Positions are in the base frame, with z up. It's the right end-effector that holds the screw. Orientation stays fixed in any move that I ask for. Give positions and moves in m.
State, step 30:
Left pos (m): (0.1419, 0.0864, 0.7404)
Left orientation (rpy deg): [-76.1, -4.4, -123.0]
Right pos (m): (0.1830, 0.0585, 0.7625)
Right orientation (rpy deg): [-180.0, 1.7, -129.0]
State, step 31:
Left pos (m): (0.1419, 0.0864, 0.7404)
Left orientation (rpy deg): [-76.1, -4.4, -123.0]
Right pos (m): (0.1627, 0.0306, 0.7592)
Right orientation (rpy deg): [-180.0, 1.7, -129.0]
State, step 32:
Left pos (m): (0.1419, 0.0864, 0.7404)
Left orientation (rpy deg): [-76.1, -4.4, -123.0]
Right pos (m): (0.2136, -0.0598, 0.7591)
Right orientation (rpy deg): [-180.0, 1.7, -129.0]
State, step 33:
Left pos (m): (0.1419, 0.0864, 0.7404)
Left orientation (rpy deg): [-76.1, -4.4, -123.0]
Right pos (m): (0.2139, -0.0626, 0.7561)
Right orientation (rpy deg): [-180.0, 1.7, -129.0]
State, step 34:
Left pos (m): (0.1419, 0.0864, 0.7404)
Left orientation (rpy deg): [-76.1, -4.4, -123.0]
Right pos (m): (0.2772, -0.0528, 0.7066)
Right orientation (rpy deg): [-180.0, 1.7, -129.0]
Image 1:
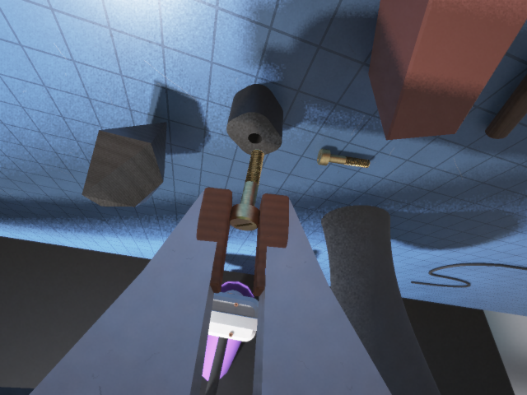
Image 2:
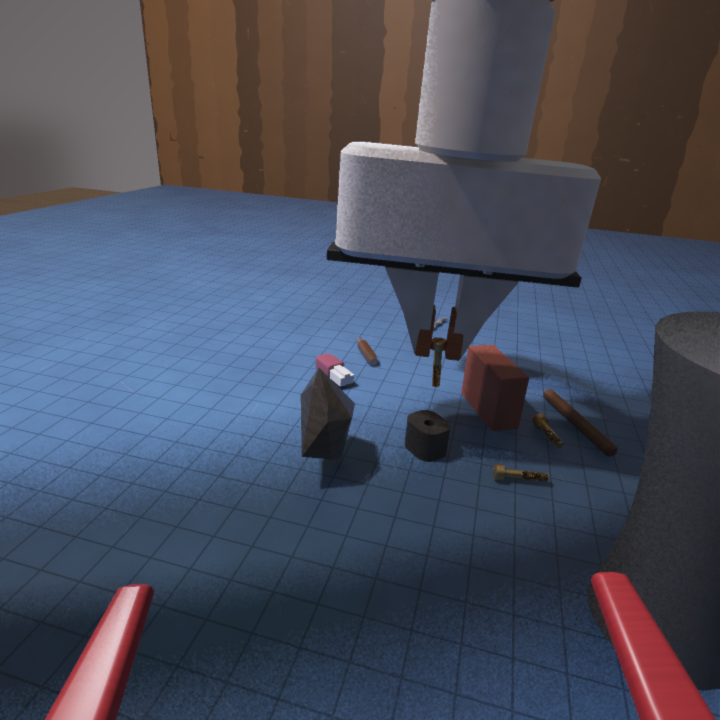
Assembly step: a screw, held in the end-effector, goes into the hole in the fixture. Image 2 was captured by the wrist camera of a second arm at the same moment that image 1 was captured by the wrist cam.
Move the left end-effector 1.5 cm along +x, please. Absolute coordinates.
(0.1569, 0.0864, 0.7404)
